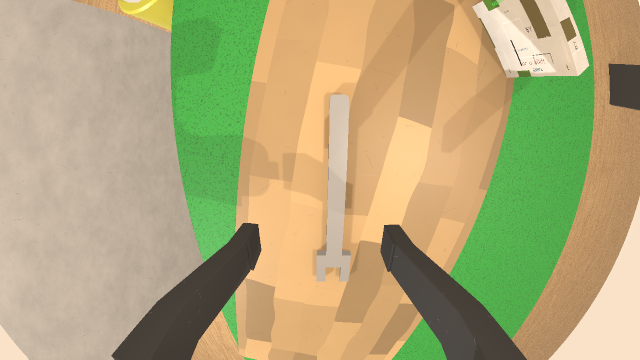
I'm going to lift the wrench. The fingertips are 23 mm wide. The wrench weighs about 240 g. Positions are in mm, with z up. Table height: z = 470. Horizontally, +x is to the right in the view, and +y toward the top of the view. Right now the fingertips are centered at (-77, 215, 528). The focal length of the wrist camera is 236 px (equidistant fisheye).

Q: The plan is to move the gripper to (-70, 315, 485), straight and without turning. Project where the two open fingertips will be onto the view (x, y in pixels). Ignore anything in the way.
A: (274, 95) and (386, 97)

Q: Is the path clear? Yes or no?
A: Yes
